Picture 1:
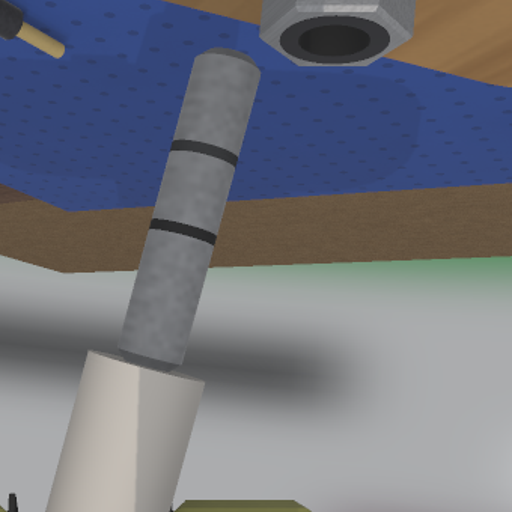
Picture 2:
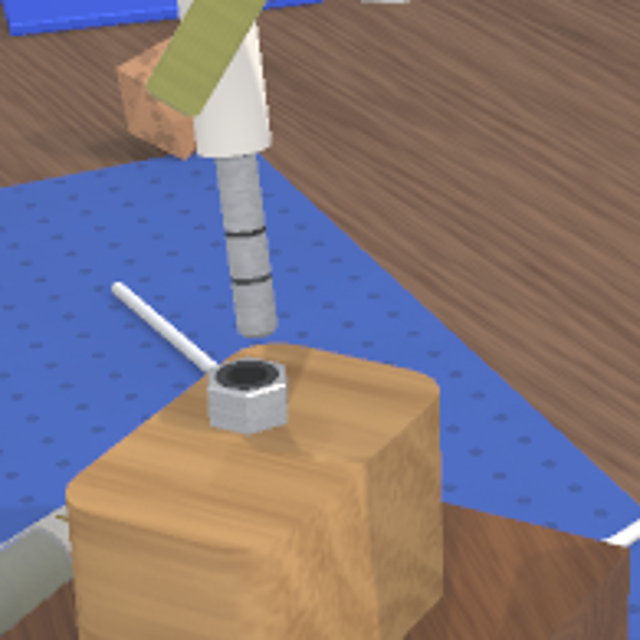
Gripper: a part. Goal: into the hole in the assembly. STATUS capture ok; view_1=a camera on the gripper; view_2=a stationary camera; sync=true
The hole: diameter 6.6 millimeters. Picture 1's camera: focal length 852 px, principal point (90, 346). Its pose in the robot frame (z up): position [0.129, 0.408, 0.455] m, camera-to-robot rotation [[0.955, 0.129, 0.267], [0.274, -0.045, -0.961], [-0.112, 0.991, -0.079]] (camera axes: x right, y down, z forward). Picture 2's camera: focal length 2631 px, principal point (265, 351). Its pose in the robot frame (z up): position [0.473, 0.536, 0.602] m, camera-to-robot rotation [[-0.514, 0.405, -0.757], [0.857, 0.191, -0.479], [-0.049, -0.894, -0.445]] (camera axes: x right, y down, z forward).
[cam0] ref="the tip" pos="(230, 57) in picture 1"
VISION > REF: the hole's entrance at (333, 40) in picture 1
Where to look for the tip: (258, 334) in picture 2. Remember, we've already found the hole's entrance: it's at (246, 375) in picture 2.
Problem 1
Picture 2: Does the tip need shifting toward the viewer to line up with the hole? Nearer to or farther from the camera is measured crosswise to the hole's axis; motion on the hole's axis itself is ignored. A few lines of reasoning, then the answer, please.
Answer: Picture 2: tip at (258, 334), hole at (246, 375)
Picture 1: tip at (230, 57), hole at (333, 40)
Let g be the gap along the axis, d the offset away from picture 2's camera, and s the offset to the right in picture 2
s ≈ 2.2 mm
In picture 2 it looks 6.3 mm out along the axis: 0.89 g + 0.45 d = 6.3
In picture 1 it looks -9.2 mm across the axis (right is positive): -1.0 d - 0.05 s = -9.2
Solving: g = 2.5 mm, d = 9.1 mm
So: Yes
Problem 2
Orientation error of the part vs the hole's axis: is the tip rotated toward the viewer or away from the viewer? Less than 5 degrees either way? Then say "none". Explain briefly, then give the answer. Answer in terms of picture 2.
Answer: If it were straight, the part would be seen about 64° from end-on
It's seen about 74° from end-on
Its tail end leans 74 - 64 = 10° away from the viewer, so its tip points toward the viewer
So: Toward
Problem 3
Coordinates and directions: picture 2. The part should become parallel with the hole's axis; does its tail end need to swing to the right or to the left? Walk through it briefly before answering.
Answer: Tip at (258, 334)
30 mm back along its center line: (234, 148)
If it were straight, that would be at (248, 157)
The difference has a component of 13.4 px to the left
At about 6.54 px/mm, that's 13.4 / 6.54 = 2.0 mm
Its tail end leans asin(2.0 / 30) = 4° that way, so its tip points to the right
So: Right
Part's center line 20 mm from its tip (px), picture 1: (174, 263)
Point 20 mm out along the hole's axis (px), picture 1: (314, 251)
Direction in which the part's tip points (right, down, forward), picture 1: [0.26, -0.97, -0.04]
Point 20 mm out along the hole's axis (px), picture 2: (239, 257)
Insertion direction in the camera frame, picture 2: [0.05, 0.89, 0.44]
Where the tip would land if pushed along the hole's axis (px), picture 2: (259, 348)
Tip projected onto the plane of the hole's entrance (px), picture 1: (232, 32)
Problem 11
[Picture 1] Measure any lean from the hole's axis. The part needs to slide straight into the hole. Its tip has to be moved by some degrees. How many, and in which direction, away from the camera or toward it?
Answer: 5 degrees, away from the camera.
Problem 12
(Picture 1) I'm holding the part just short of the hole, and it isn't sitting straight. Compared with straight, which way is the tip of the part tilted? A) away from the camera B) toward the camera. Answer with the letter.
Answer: B
